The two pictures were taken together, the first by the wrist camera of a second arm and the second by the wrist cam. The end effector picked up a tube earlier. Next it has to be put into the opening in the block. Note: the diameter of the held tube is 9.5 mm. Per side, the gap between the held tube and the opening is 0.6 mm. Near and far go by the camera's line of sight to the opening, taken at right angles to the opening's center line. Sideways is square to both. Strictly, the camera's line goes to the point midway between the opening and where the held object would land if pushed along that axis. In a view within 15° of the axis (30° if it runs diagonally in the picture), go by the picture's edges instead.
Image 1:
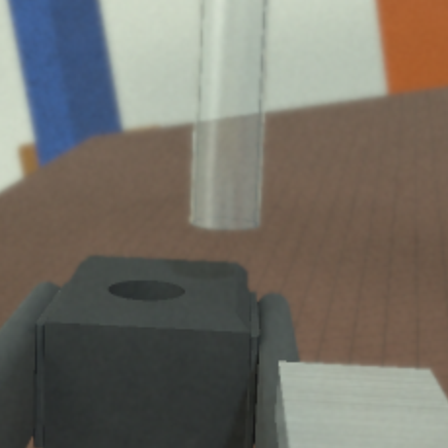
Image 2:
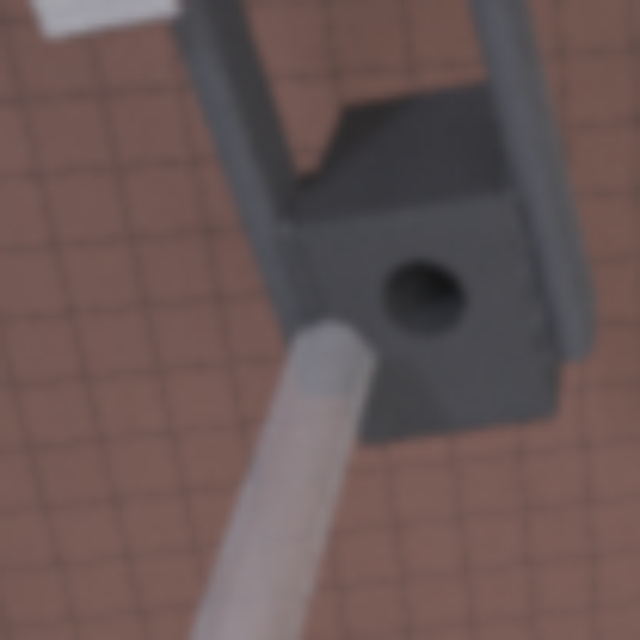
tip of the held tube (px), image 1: (224, 223)
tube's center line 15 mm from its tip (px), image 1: (229, 113)
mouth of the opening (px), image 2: (423, 298)
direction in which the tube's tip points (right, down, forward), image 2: [0.00, -0.60, 0.80]
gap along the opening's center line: 9.5 mm

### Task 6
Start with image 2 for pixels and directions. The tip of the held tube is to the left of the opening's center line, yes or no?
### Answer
yes

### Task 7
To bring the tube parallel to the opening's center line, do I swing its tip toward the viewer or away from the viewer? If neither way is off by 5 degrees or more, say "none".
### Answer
none
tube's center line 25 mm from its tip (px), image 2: (296, 475)
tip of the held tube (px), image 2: (332, 358)

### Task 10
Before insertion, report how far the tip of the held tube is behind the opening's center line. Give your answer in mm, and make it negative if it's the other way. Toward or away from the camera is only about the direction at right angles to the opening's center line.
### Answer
6.4
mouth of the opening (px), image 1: (146, 290)

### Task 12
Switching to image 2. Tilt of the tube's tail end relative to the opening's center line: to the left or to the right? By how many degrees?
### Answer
1 degree right
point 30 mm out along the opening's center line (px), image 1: (153, 70)
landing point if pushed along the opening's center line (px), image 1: (221, 291)
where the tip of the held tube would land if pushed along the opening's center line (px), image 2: (345, 321)

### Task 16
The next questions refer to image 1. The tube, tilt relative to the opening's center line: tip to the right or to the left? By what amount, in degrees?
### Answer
0 degrees
